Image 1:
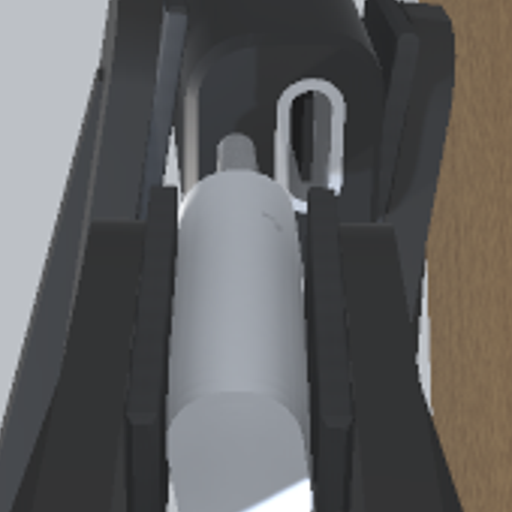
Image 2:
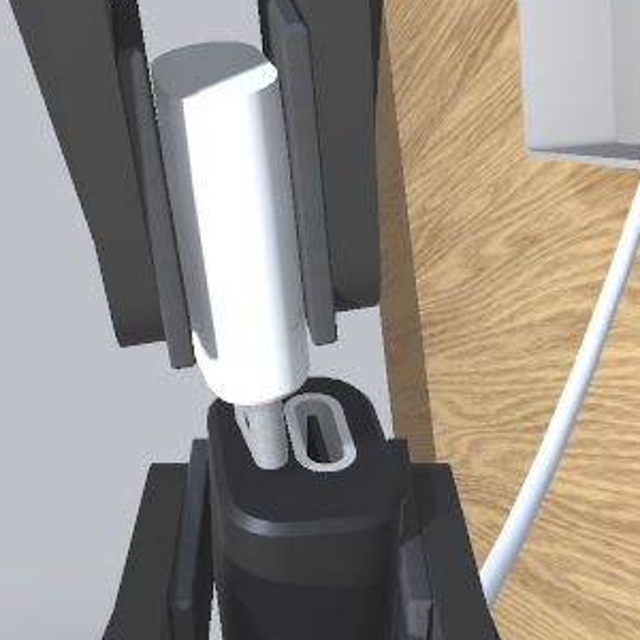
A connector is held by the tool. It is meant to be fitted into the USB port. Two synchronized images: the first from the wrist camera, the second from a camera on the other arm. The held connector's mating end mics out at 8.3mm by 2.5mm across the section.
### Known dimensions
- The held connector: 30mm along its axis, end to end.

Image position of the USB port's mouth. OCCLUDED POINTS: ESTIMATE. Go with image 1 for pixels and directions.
(309, 146)

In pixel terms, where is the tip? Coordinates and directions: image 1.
(241, 184)

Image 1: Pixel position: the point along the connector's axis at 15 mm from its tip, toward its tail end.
(240, 311)

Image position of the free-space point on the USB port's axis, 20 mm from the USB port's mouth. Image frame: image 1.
(355, 310)

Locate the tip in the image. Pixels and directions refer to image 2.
(261, 438)

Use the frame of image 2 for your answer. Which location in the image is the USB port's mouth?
(319, 430)

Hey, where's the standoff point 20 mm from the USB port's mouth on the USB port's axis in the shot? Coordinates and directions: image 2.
(323, 199)

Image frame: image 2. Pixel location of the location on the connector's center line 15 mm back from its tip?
(239, 269)

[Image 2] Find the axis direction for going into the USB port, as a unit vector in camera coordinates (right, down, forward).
[0.00, 0.87, 0.49]

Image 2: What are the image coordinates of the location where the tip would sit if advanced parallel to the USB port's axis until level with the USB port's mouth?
(261, 451)

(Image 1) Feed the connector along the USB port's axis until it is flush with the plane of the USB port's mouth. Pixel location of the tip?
(239, 175)

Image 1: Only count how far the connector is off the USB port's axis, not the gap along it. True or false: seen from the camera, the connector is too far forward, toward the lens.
False

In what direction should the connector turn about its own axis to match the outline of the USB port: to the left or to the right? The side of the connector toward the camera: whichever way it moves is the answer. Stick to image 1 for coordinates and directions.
right

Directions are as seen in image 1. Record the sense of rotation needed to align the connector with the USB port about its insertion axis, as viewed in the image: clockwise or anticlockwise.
clockwise

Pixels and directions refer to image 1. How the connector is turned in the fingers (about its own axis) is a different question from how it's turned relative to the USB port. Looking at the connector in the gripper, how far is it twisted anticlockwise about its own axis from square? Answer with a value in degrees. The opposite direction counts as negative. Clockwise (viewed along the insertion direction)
8

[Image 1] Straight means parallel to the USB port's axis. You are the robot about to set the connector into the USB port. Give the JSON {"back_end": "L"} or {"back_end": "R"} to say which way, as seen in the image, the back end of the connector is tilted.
{"back_end": "L"}

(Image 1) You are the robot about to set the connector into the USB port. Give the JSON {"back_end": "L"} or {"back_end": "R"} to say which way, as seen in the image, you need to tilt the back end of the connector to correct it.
{"back_end": "R"}

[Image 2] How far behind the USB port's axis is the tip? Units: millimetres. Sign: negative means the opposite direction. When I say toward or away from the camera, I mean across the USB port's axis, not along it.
-2.8

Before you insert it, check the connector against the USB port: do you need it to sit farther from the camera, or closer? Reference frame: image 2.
Farther
